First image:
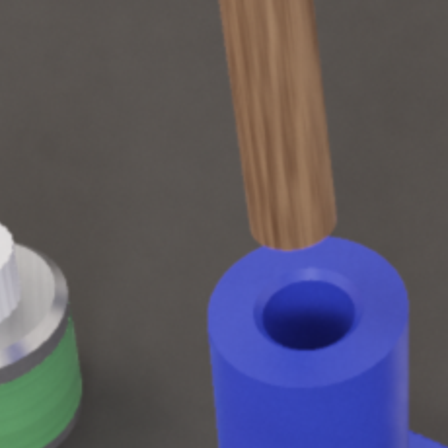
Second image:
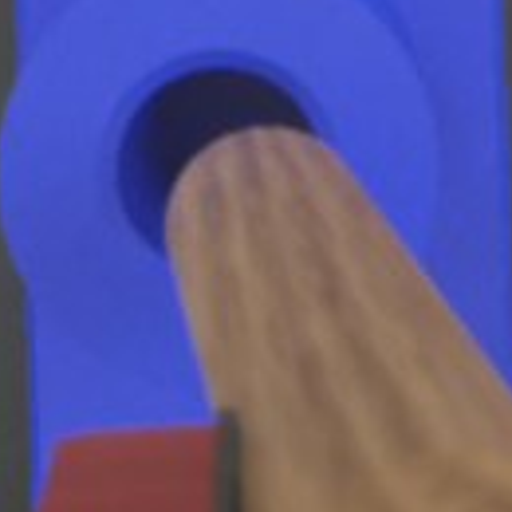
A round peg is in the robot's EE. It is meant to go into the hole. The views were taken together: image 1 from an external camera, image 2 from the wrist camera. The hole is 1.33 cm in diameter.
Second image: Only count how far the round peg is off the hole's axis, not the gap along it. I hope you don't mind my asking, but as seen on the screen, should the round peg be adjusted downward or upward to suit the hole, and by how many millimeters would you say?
Upward, 2 mm
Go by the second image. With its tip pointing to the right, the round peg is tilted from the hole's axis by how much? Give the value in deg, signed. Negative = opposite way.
-6
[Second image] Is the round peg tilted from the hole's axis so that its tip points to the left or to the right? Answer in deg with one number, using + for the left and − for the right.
6
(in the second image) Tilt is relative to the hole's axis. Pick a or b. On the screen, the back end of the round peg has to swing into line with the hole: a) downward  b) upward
b
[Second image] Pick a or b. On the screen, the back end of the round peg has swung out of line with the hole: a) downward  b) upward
a
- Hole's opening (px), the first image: [308, 308]
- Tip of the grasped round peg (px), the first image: [293, 222]
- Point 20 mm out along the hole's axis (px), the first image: [304, 209]
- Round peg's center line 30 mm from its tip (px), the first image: [272, 47]
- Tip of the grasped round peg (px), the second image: [266, 227]
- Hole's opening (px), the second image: [218, 171]
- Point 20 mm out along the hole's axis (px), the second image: [202, 201]
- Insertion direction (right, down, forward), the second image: [-0.05, 0.06, 1.00]
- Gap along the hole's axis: 14 mm
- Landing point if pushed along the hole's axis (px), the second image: [273, 205]
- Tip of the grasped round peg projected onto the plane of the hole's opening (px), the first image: [297, 289]
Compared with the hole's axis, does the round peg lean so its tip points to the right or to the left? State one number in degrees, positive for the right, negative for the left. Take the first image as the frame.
3
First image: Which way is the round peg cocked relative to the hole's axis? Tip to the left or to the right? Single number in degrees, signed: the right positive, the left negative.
3
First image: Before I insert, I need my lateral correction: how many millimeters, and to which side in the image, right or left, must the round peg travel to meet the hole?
2 mm, right
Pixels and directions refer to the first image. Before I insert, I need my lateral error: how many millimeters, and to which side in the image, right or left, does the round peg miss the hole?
2 mm, left
